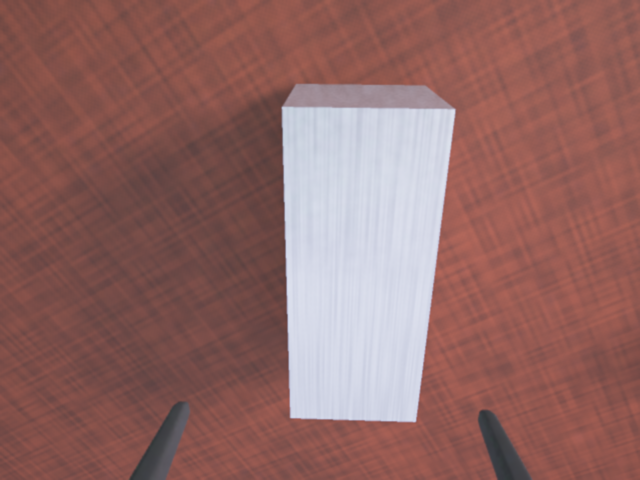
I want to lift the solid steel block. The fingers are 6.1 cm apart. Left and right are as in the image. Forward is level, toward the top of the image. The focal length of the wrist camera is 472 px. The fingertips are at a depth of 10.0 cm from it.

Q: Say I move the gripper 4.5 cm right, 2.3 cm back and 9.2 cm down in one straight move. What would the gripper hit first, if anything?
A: The solid steel block
